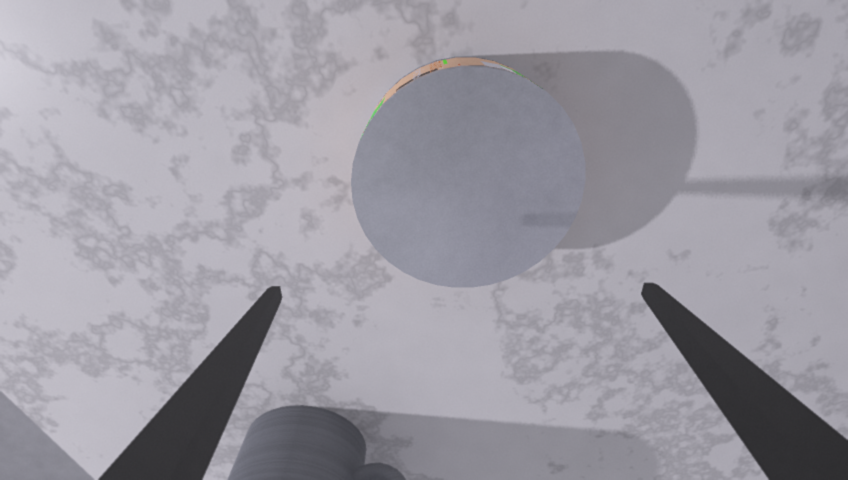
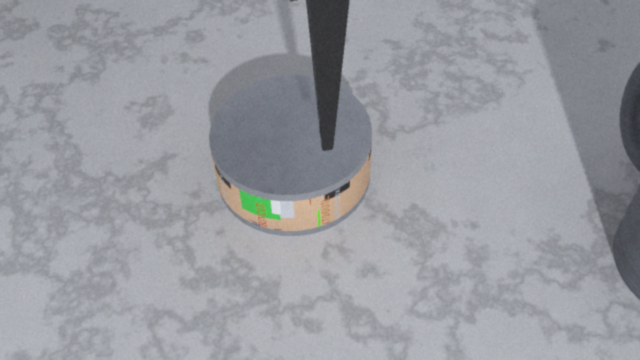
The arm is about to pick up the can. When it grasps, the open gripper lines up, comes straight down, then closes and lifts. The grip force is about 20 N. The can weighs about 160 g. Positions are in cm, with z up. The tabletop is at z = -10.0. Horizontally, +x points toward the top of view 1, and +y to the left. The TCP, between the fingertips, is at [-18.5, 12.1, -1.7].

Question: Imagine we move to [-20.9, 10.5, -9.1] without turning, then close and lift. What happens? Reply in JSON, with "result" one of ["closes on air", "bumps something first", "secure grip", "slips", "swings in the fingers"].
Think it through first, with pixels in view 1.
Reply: Open fingertips: [370, 242] and [592, 240]
Their height above the table: 0.9 cm
Way in: clear.
The fingers overlap it by 2.6 cm from their tips.
They meet a corner or a slope.
That's too steep for friction to hold.
Answer: {"result": "slips"}
